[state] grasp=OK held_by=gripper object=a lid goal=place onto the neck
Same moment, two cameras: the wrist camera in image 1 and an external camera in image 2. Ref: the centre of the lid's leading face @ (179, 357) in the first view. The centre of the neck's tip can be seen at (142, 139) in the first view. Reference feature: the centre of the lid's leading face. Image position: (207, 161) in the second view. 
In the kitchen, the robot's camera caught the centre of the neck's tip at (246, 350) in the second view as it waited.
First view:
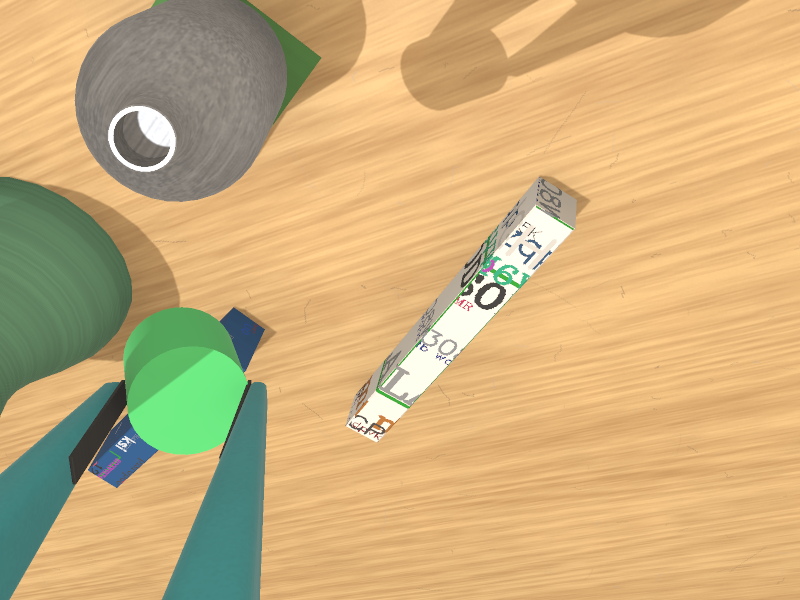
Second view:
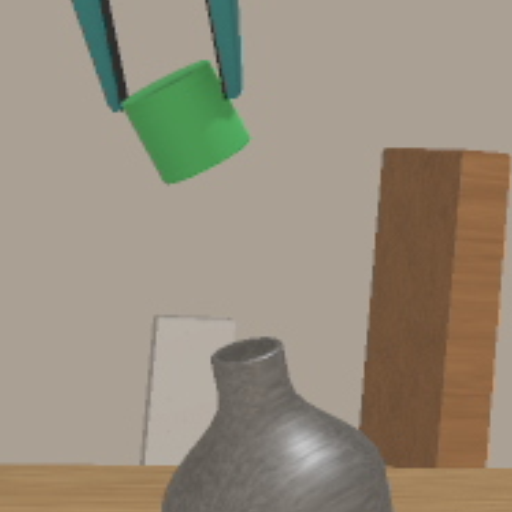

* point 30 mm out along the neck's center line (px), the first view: (106, 173)
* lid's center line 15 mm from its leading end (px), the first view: (186, 386)
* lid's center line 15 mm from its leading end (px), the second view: (178, 106)
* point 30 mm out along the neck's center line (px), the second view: (221, 222)
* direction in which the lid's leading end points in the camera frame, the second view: [0.42, 0.88, 0.23]
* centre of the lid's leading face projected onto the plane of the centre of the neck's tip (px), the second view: (235, 299)
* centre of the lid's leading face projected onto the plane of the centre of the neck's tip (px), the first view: (207, 292)
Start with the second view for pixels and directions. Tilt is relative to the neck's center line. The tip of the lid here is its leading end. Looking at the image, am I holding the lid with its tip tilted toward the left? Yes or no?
No
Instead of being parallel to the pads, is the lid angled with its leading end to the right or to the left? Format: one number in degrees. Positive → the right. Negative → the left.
+18
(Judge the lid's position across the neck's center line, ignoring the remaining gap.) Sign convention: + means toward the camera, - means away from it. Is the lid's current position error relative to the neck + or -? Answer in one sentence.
The error is -.
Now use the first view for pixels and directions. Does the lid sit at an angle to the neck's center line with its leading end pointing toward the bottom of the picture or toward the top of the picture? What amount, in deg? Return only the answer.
3° down
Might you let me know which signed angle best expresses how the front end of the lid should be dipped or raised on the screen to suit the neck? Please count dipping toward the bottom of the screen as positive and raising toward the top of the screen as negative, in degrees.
-3°
